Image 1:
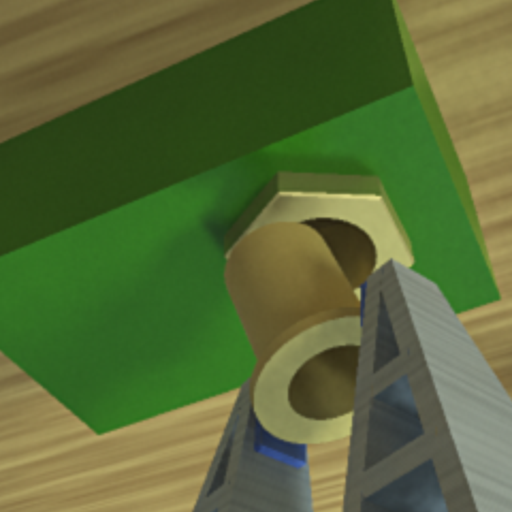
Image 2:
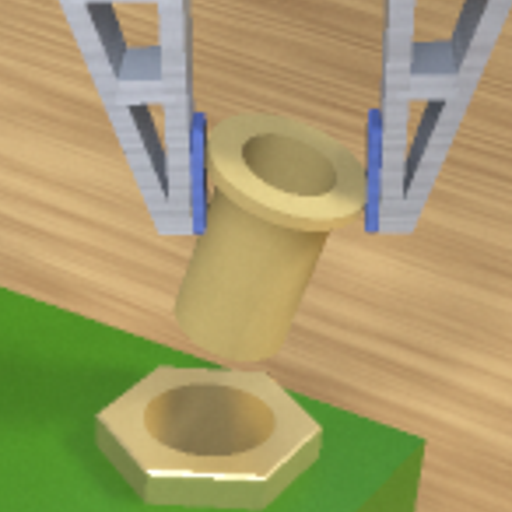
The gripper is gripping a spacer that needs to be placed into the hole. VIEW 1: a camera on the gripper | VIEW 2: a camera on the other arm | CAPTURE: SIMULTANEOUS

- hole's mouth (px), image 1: (321, 260)
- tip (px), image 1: (277, 267)
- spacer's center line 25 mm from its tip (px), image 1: (330, 372)
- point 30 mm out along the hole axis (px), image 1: (335, 399)
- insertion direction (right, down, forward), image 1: [-0.08, -0.75, 0.65]
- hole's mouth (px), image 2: (209, 419)
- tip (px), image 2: (229, 322)
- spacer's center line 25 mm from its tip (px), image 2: (284, 179)
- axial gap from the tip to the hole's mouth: 10 mm
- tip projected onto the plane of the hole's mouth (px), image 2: (226, 380)
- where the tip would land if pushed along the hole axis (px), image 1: (274, 226)
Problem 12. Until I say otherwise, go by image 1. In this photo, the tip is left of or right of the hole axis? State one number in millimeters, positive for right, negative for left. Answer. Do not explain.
-7
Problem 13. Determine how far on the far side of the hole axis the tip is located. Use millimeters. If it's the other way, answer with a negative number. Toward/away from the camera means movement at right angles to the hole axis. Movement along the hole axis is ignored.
-9
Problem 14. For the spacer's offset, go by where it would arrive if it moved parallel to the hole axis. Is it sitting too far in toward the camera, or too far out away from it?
Too far in toward the camera
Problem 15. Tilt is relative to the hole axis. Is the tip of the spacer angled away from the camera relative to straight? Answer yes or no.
yes
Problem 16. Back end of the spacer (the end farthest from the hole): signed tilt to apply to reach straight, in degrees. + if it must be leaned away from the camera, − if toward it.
6°
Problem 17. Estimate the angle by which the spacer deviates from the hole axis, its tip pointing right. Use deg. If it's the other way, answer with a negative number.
-15
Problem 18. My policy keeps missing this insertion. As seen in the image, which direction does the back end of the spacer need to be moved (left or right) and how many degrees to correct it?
Left, 15 degrees
